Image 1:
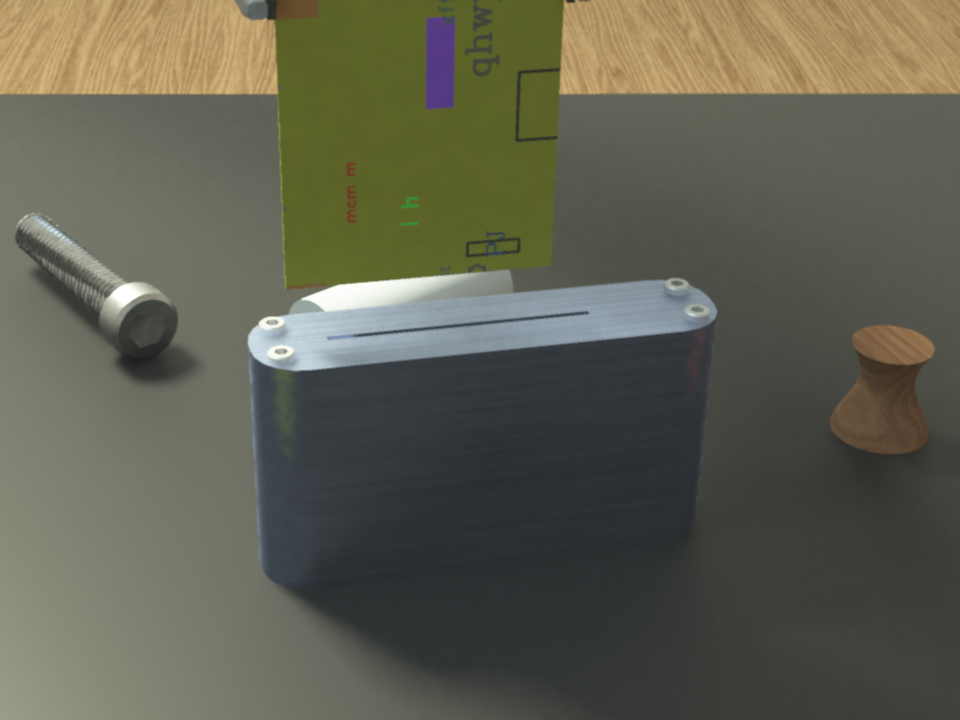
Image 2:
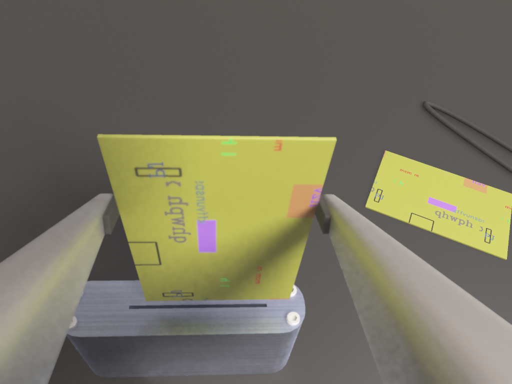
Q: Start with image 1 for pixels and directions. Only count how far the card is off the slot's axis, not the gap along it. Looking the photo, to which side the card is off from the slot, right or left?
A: Left
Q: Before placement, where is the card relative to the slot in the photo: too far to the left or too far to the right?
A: It's too far to the left.
